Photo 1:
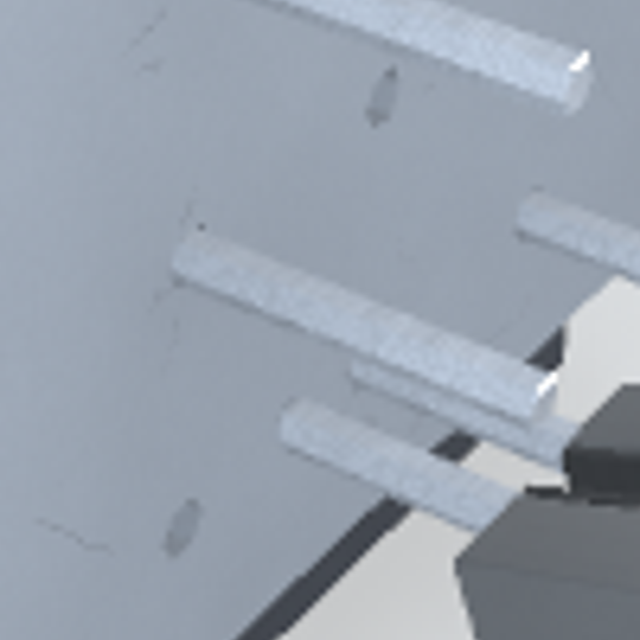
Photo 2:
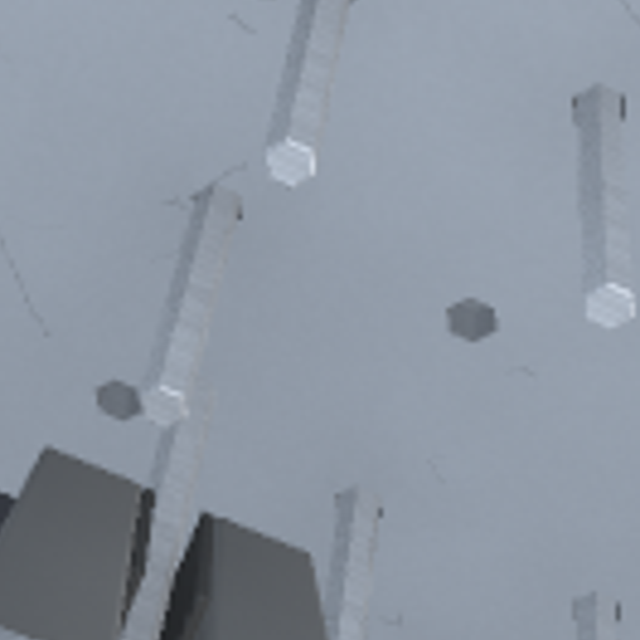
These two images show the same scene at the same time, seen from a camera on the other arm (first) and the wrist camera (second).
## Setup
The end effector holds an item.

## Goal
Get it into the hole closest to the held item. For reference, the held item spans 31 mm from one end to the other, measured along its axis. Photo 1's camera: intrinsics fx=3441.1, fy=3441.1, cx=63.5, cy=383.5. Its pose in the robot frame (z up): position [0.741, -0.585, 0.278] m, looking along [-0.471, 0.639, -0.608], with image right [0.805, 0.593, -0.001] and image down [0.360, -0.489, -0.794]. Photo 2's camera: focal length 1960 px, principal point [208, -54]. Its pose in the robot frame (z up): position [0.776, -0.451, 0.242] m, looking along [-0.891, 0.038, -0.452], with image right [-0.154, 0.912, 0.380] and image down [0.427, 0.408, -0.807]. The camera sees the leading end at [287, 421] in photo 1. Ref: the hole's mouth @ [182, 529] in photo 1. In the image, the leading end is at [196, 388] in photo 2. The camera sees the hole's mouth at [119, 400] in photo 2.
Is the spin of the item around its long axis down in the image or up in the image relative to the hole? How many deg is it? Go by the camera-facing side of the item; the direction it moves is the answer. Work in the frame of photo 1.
Hard to tell from this view: somewhere between 1° up and 29° down. I'd look again from closer, or from another side.

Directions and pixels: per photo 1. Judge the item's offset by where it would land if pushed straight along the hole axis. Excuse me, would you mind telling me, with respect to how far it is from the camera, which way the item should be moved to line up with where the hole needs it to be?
Farther from the camera

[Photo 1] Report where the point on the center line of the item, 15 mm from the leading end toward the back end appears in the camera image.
[481, 506]

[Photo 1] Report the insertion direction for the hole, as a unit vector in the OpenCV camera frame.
[-0.81, -0.36, 0.47]

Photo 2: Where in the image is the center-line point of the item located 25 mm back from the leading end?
[141, 605]

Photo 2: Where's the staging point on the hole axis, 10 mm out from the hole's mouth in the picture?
[95, 476]

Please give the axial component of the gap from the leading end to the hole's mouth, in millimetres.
5 mm

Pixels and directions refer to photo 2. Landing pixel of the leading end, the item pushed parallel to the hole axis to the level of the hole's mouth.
[205, 352]

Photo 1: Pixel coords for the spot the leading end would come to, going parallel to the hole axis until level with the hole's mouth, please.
[225, 394]

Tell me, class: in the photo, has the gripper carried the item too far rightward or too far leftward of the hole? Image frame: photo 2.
It has carried it too far rightward.
